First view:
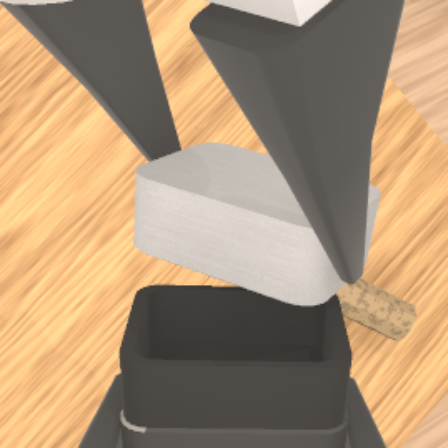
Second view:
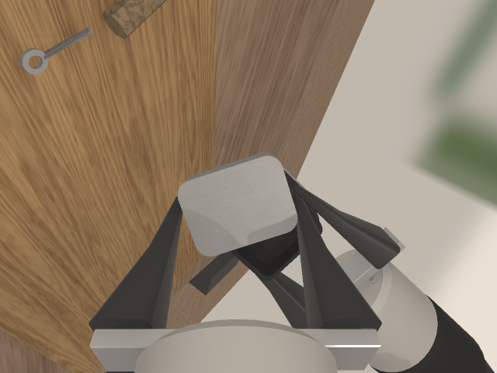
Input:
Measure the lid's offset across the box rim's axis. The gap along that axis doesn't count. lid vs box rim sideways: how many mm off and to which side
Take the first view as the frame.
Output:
3.1 mm, right

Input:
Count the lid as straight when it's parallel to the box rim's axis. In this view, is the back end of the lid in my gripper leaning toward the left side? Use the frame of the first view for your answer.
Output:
No

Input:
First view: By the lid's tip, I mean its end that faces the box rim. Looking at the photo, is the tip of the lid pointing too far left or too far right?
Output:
It's pointing too far left.

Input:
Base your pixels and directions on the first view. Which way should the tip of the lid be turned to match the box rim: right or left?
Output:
Right

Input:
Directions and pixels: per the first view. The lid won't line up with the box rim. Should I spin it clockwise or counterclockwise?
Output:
Spin it 28.4° counterclockwise.

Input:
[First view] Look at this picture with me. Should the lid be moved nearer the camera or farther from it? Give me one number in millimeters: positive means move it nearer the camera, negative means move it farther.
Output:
+29.3 mm

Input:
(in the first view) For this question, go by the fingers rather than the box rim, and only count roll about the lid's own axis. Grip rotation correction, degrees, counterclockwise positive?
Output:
-19.0°

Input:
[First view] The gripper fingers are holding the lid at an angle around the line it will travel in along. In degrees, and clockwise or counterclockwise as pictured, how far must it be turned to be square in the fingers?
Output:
19.0 degrees, clockwise
